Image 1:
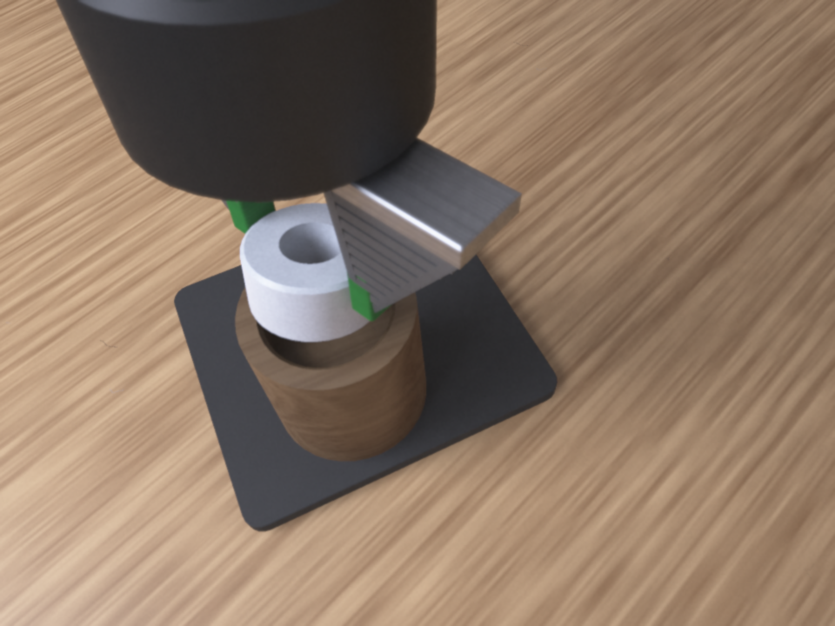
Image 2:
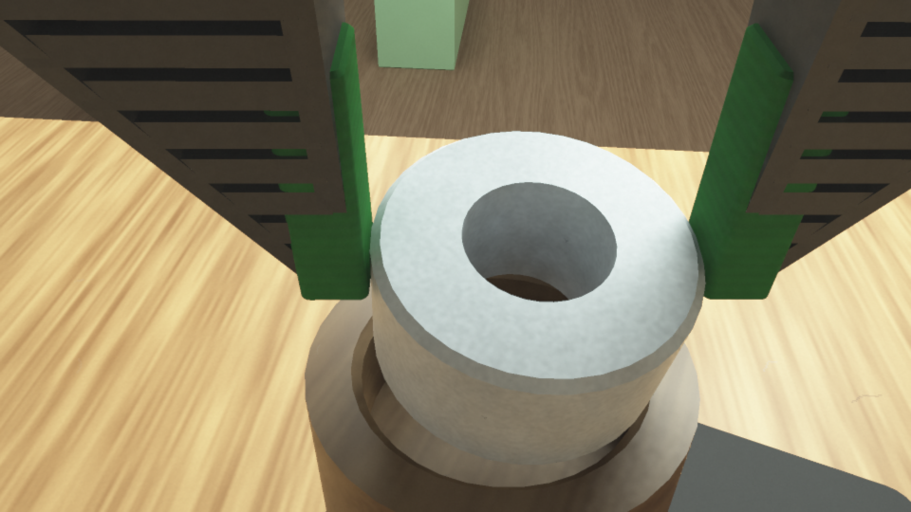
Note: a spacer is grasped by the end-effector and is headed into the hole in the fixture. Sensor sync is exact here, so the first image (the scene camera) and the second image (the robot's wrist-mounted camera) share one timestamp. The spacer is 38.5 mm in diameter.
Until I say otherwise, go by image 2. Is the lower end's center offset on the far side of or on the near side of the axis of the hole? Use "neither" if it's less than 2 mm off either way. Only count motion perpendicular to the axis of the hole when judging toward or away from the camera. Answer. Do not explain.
neither
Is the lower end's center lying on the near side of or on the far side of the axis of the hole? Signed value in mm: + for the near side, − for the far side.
-0.4
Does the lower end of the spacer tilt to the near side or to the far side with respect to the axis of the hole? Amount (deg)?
far side, 12 degrees
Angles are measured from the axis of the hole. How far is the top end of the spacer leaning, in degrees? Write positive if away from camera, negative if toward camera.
-12°
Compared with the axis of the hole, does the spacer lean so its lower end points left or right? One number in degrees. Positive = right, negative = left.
-5
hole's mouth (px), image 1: (325, 308)
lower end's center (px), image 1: (316, 292)
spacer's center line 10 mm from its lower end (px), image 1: (314, 266)
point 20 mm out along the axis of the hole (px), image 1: (312, 267)
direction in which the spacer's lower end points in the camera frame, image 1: [-0.04, 0.71, 0.70]
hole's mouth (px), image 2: (500, 360)
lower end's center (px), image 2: (517, 326)
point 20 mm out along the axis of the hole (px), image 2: (507, 247)
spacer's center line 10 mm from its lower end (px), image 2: (528, 282)
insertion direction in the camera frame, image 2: [-0.01, 0.78, 0.62]
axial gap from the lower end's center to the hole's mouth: 6.3 mm
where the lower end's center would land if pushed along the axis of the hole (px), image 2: (514, 359)
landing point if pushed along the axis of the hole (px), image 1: (320, 304)
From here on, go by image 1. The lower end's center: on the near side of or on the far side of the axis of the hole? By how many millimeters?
far side, 1.6 mm
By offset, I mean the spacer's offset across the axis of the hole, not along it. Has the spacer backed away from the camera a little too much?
Yes
